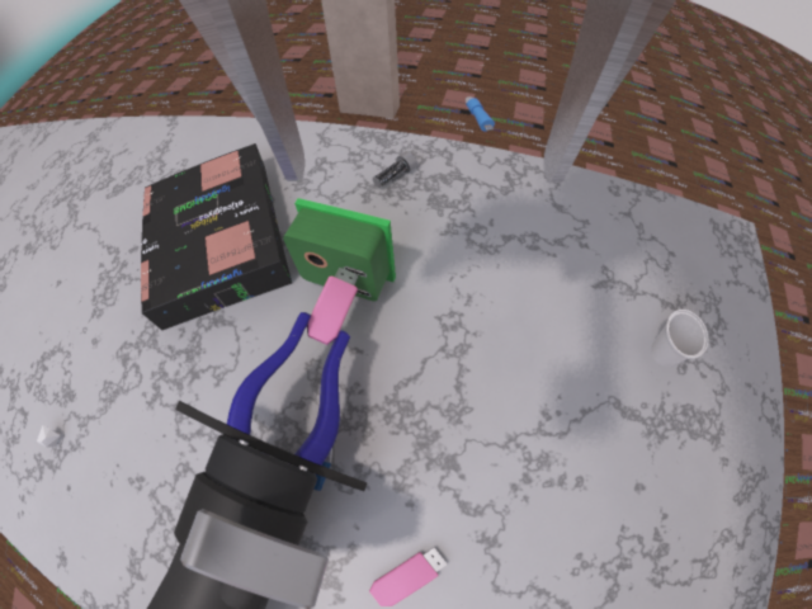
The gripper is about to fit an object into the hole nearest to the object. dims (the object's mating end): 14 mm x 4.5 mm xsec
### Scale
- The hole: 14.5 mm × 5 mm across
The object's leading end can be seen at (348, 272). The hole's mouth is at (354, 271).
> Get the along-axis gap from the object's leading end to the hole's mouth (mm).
2.4 mm
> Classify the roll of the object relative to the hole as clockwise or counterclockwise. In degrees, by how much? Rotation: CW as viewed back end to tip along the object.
Unclear from this view: somewhere between 41 degrees clockwise and 12 degrees clockwise. A closer look or another angle would help.
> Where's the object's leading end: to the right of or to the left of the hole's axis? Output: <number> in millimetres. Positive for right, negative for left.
-3.7
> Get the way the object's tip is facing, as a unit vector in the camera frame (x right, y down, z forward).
[0.32, -0.84, 0.44]
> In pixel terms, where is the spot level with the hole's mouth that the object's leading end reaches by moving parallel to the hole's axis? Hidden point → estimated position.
(349, 269)
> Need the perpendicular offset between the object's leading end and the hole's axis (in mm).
3.7 mm
